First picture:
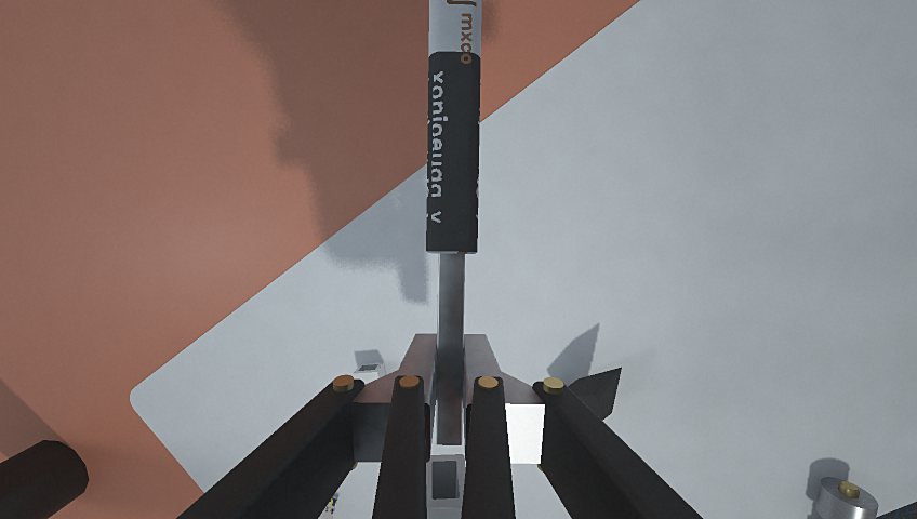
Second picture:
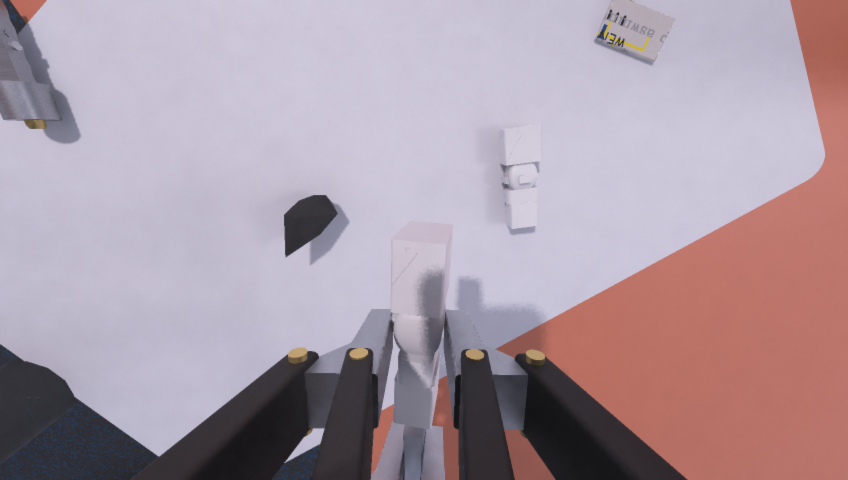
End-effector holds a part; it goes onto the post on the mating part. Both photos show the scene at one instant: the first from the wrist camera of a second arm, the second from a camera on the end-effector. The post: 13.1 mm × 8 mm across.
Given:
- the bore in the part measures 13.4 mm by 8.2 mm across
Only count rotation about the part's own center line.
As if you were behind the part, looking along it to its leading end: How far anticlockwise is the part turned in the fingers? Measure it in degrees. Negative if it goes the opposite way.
-10
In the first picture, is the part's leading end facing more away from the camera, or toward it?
Toward
